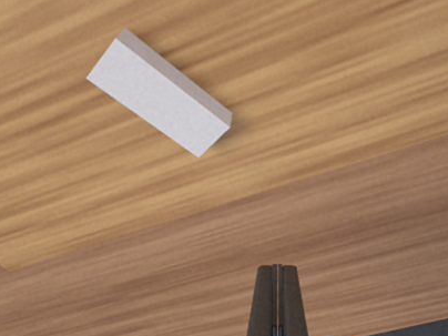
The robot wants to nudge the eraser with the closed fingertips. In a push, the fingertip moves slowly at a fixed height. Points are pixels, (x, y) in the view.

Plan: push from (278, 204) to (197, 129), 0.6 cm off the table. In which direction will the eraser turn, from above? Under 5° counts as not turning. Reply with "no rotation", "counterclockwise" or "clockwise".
no rotation
